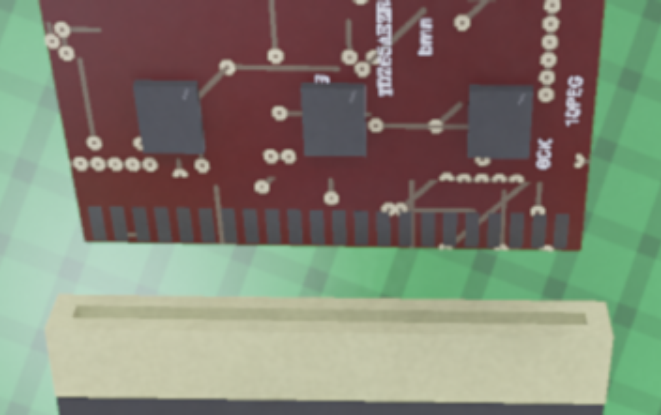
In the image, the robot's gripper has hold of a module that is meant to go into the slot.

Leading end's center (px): [332, 243]
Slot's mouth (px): [330, 315]
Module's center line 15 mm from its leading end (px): [325, 91]
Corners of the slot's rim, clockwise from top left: [76, 305], [585, 312], [587, 325], [71, 317]
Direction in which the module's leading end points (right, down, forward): [0.00, 0.70, 0.71]
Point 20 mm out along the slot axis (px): [326, 98]
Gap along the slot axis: 4.1 mm
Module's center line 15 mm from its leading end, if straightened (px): [329, 82]
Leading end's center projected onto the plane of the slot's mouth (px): [333, 283]

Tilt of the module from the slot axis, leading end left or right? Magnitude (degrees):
1° right

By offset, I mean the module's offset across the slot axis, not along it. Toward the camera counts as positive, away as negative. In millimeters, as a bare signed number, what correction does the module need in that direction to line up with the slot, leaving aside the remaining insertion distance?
6.0

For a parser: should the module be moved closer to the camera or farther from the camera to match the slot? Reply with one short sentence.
It should be moved closer to the camera.

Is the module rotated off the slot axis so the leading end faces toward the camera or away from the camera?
Away

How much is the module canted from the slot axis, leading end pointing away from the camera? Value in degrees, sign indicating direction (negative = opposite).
7

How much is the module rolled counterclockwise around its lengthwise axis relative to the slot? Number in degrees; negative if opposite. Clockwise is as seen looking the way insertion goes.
-2
